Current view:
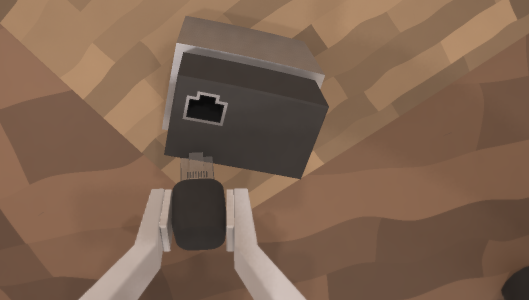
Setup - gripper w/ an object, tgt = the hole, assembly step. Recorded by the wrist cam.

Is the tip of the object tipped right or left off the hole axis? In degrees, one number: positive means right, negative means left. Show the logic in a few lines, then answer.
Tip at (196, 163)
30 mm back along its center line: (199, 224)
If it were straight, that would be at (192, 217)
The difference has a component of 7.5 px right
At about 3.2 px/mm, that's 7.5 / 3.2 = 2.3 mm
Its tail end leans asin(2.3 / 30) = 4° that way, so its tip points left
=> -4
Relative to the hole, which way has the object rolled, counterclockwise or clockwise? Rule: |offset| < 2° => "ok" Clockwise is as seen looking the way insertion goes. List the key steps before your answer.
Across its tip, its midline runs from (180, 164) to (212, 163)
Matched to the hole, that would run from (181, 162) to (212, 165)
So it's rolled about 13° counterclockwise
=> Counterclockwise
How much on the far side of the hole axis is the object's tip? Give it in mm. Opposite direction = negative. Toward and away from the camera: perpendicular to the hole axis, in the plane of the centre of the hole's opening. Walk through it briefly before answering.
Tip at (196, 163), hole at (205, 110)
Gap along the axis ≈ 3.7 mm
Pushed straight in, it lands at (197, 158)
Its miss has a component of 48.0 px to the far side
Scale that way ≈ 2.39 px/mm
Offset = 48.0 / 2.39 = 20.1 mm
=> 20.1
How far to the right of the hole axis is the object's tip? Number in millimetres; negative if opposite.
-1.6
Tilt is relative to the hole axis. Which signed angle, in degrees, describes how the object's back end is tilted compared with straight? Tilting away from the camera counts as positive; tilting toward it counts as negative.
+6°
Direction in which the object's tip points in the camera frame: [-0.08, -0.71, 0.70]
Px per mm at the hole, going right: 2.9
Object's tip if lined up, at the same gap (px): (204, 115)
